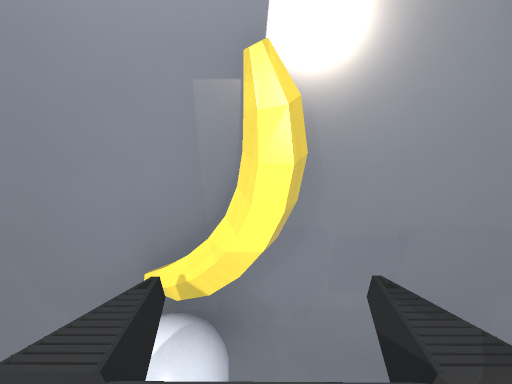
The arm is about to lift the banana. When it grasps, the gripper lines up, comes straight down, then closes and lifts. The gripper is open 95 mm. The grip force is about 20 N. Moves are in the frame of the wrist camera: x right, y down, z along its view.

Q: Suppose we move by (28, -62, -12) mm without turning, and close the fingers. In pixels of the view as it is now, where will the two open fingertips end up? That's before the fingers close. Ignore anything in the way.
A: (219, 148) and (448, 144)

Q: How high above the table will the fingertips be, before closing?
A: 7 mm

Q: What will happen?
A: It's held firmly, and lifts cleanly.
